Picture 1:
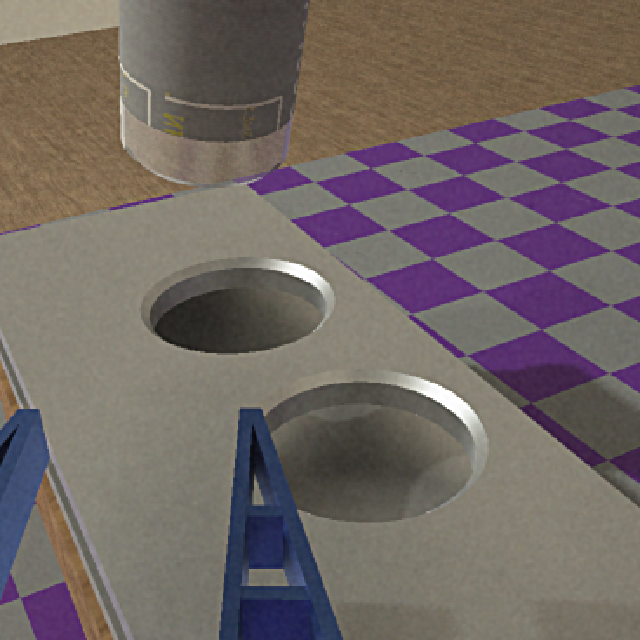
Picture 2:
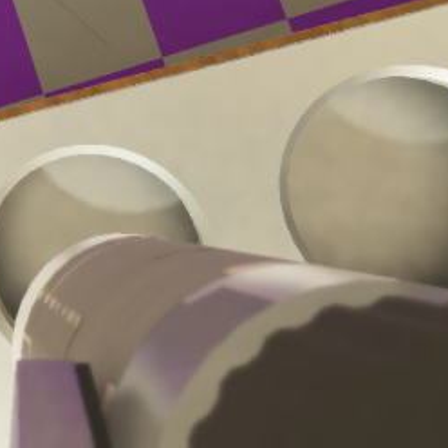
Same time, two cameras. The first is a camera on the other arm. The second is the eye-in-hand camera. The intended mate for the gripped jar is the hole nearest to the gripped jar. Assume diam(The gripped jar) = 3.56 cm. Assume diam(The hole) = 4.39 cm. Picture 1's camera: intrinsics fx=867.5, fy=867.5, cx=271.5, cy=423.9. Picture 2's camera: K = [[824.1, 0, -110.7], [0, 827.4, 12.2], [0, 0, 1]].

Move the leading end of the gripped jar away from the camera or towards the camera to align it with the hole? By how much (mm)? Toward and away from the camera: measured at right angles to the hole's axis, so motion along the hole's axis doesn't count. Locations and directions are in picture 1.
4.0 mm away

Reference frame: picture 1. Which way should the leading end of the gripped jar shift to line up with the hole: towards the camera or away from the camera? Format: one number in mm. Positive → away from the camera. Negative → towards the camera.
4.0

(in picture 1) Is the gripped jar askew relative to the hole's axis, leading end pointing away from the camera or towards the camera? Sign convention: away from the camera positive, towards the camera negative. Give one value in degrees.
10

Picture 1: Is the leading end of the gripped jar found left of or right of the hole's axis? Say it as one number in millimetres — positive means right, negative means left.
-4.6

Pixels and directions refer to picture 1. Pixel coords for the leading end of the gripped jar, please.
x=204, y=147

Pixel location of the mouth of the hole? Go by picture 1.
x=237, y=301

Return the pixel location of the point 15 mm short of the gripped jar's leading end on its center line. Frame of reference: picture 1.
x=209, y=79

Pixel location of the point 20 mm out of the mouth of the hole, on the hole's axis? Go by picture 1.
x=231, y=225

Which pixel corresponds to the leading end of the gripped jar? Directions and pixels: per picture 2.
x=126, y=352

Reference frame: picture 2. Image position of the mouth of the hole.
x=94, y=264

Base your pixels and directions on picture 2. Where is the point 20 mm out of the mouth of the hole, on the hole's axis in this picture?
x=97, y=287

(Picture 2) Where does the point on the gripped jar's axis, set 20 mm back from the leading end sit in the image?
x=166, y=381

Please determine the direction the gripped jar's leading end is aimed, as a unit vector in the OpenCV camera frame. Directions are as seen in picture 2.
[0.02, 0.21, 0.98]

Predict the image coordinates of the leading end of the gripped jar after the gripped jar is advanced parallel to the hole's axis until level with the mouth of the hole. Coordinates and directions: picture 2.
x=112, y=290

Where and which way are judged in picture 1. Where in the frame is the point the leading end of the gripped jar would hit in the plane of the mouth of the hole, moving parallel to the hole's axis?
x=219, y=310

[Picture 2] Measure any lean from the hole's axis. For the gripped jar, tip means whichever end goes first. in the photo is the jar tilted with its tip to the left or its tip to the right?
left

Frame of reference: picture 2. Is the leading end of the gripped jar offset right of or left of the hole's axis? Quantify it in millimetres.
3.5 mm right

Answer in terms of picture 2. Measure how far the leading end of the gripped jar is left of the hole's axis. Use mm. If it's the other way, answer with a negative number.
-3.5
